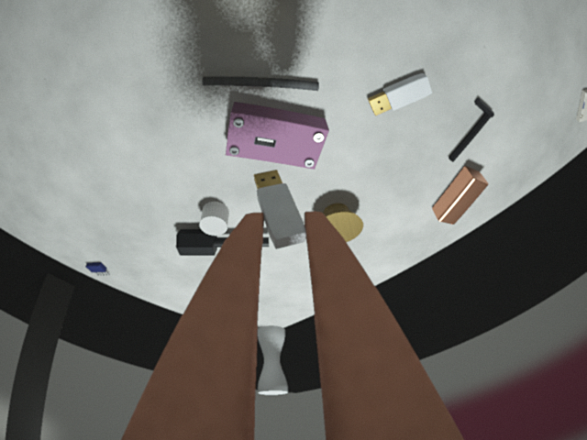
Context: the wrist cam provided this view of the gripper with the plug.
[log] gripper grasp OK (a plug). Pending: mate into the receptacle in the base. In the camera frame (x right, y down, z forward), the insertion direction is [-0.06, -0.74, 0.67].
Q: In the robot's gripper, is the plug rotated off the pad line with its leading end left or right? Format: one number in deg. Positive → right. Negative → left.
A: -16

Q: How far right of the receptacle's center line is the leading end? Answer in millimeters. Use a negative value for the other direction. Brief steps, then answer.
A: Leading end at (265, 174), receptacle at (265, 142)
Gap along the axis ≈ 38.1 mm
Pushed straight in, it lands at (266, 136)
Its miss has a component of 1.4 px right
Scale that way ≈ 1.65 px/mm
Offset = 1.4 / 1.65 = 0.8 mm
Answer: 0.8

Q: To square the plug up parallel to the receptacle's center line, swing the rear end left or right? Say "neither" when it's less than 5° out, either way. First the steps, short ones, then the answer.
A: Leading end at (265, 174)
30 mm back along its center line: (282, 219)
If it were straight, that would be at (264, 219)
The difference has a component of 18.3 px right
At about 2.36 px/mm, that's 18.3 / 2.36 = 7.8 mm
Its rear end leans asin(7.8 / 30) = 15° that way, so its leading end points left
Answer: left

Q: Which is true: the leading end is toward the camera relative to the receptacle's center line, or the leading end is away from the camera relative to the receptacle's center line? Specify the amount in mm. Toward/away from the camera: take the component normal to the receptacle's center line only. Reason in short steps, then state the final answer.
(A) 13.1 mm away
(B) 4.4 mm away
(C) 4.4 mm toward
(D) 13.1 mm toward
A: Leading end at (265, 174), receptacle at (265, 142)
Gap along the axis ≈ 38.1 mm
Pushed straight in, it lands at (266, 136)
Its miss has a component of 6.1 px toward the camera
Scale that way ≈ 1.4 px/mm
Offset = 6.1 / 1.4 = 4.4 mm
Answer: C

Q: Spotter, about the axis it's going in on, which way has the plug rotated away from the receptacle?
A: Counterclockwise

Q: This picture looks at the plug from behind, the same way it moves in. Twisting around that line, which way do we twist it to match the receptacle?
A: Clockwise.

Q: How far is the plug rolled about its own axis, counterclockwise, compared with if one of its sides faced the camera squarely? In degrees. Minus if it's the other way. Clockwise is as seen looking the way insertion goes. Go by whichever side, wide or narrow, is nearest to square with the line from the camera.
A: -13
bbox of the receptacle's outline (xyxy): [254, 137, 276, 147]
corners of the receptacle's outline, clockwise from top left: (255, 137), (276, 140), (274, 147), (254, 143)
